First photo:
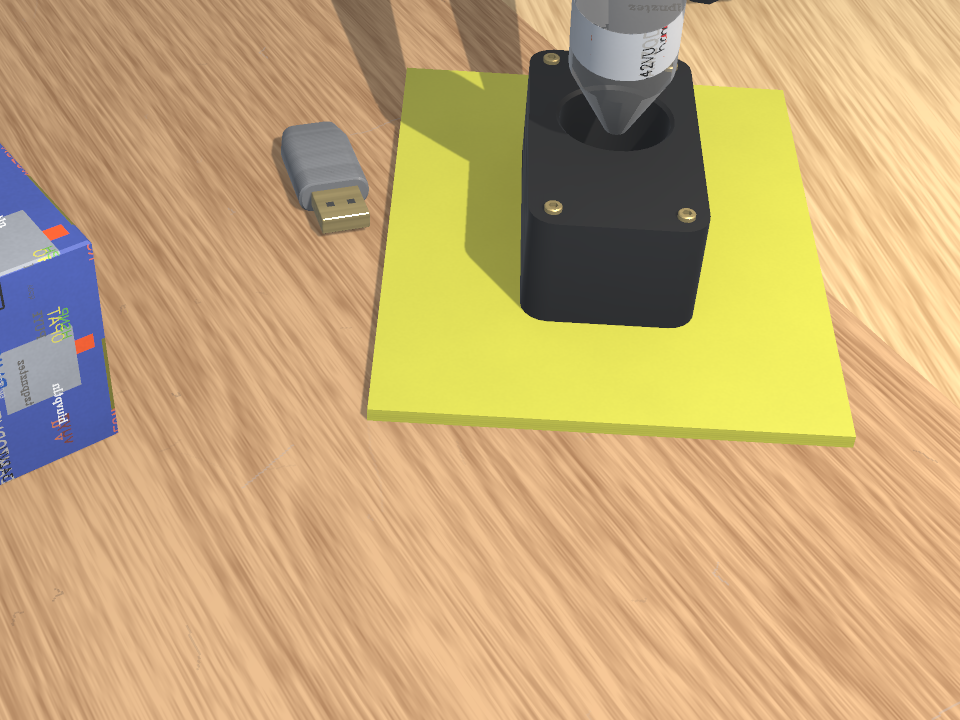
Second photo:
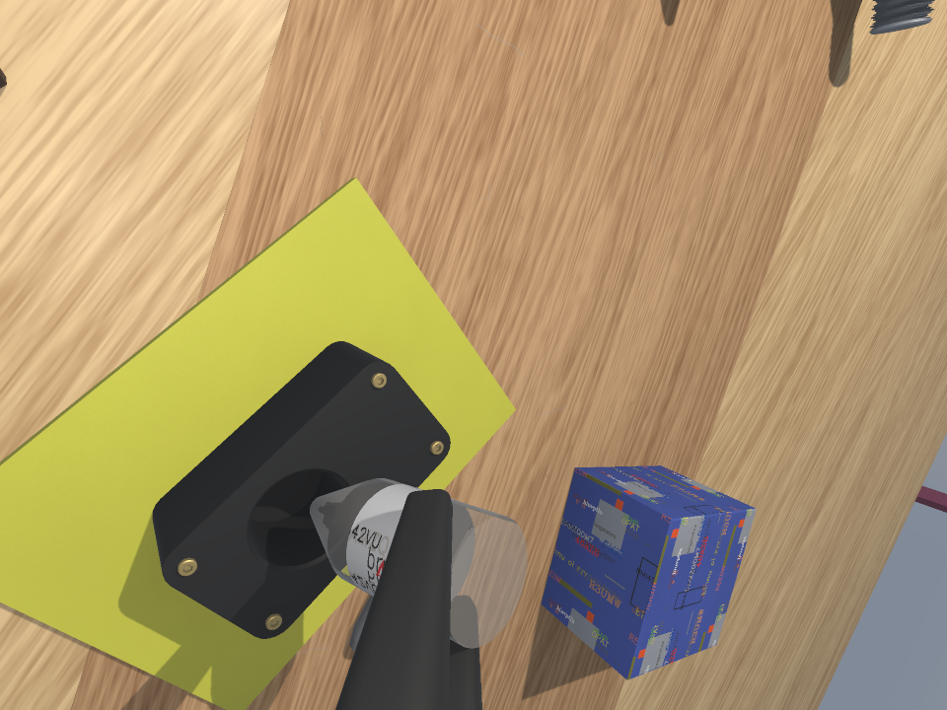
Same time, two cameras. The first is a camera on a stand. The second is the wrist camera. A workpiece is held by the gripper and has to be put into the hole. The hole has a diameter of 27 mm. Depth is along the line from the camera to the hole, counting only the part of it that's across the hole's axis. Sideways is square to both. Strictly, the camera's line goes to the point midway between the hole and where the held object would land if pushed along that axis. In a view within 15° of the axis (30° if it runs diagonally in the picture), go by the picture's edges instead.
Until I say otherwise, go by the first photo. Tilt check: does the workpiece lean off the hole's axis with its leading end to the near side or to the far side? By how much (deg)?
far side, 16°
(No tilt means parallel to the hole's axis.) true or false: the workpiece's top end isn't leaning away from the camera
true
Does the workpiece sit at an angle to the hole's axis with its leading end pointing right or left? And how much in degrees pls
right, 1°
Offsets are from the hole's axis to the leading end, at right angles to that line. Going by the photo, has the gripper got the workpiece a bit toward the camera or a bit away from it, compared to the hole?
A bit toward the camera, 4.9 mm.
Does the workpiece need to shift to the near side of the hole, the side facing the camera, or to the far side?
far
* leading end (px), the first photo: [615, 124]
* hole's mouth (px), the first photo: [615, 117]
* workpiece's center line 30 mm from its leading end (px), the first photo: [625, 36]
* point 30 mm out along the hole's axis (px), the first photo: [629, 6]
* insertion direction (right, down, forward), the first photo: [-0.05, 0.74, 0.67]
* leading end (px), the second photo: [319, 507]
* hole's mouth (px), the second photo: [304, 520]
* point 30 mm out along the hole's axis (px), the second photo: [347, 583]
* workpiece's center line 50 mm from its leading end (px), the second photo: [458, 567]
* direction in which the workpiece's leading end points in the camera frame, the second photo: [-0.74, -0.05, 0.67]
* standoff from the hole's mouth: 0.10 cm
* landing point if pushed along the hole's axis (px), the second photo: [318, 506]
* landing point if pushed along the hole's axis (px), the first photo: [615, 128]
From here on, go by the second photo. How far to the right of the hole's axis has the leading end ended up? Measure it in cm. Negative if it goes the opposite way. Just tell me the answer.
+0.48
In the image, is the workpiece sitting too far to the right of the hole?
Yes
